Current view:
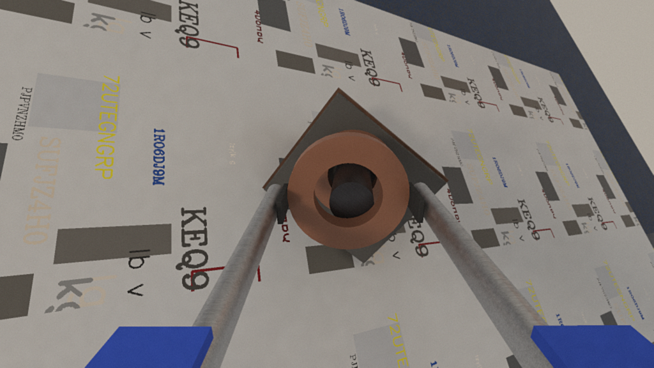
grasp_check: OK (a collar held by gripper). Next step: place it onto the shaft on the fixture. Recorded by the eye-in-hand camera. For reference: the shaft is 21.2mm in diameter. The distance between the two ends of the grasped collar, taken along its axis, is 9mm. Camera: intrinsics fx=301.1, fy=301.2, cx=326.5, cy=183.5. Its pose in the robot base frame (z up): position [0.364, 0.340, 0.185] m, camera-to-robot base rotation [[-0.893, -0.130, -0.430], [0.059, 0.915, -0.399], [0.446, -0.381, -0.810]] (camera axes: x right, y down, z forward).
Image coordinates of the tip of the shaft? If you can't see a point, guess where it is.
(351, 203)

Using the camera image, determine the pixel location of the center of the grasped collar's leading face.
(347, 188)

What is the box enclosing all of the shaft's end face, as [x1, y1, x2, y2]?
[329, 182, 374, 223]

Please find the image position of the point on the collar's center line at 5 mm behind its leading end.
(347, 193)

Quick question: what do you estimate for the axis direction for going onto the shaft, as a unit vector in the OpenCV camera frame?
[0.09, -0.34, 0.94]

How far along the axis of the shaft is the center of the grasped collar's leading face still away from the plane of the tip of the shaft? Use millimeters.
2.1 mm

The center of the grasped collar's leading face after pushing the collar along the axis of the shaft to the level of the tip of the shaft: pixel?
(347, 187)

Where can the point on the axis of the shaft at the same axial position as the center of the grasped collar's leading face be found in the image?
(351, 205)

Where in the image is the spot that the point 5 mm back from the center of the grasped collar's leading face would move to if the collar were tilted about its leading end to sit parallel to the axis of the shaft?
(346, 193)

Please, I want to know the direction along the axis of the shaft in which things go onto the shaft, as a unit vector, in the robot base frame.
[-0.44, -0.68, -0.59]

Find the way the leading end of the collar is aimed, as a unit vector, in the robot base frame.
[-0.37, -0.68, -0.63]

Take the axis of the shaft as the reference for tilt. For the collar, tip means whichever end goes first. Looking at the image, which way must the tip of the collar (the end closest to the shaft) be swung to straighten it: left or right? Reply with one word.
right

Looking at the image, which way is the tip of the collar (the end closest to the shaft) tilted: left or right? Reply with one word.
left

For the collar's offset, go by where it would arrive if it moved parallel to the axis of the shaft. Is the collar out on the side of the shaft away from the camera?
No

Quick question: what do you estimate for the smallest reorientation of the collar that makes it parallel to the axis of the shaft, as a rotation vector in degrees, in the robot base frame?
[-1, 3, -3]
